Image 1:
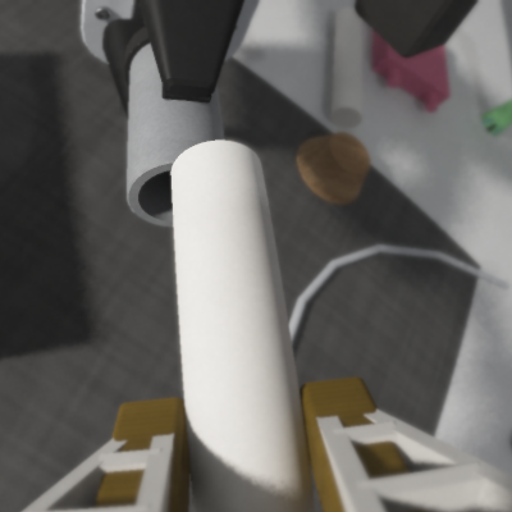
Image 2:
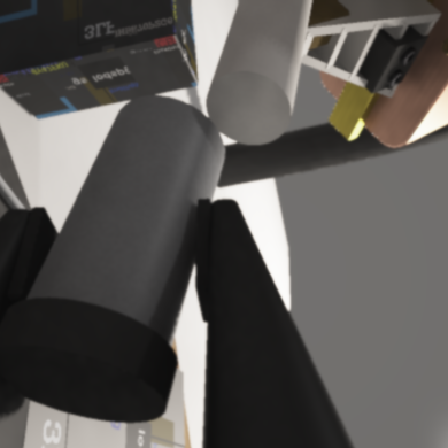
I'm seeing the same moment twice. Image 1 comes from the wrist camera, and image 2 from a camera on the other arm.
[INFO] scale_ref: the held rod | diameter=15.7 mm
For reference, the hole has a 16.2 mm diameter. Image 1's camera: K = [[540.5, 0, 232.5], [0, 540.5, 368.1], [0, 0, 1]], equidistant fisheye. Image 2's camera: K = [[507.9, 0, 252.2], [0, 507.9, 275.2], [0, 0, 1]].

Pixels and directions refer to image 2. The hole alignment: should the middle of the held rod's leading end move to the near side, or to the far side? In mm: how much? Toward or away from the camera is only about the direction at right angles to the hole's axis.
far side, 8.5 mm
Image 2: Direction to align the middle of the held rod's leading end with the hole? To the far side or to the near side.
far side
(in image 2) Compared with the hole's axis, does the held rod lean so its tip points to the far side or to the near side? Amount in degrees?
0°
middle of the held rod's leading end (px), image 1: [216, 172]
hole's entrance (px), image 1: [179, 197]
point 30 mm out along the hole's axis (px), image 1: [188, 333]
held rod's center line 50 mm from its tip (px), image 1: [249, 463]
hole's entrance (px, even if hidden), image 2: [170, 142]
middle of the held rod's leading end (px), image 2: [248, 110]
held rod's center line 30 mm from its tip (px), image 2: [270, 23]
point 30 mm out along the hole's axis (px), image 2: [204, 51]
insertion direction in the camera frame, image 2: [-0.16, 0.81, -0.57]
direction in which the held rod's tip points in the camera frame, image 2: [-0.16, 0.81, -0.57]
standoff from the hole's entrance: 5.7 mm
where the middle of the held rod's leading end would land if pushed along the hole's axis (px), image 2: [242, 130]
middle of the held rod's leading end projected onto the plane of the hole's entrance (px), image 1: [214, 149]
